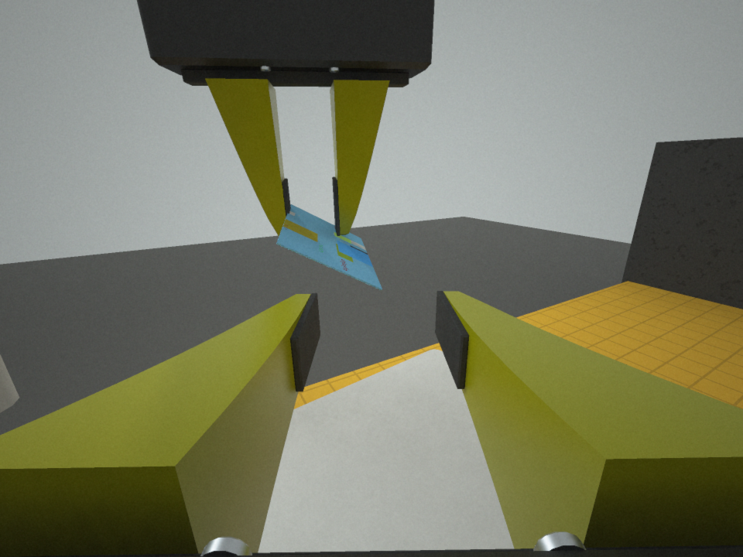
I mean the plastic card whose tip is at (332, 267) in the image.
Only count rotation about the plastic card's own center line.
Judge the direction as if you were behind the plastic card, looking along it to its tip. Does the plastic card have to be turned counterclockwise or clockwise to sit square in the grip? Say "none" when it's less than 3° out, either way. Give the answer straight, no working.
clockwise

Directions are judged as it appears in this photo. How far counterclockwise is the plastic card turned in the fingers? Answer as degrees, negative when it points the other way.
-30

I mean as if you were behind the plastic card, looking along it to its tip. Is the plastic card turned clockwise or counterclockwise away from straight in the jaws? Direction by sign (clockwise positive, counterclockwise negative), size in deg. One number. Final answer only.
-30

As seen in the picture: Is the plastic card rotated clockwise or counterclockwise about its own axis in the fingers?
clockwise
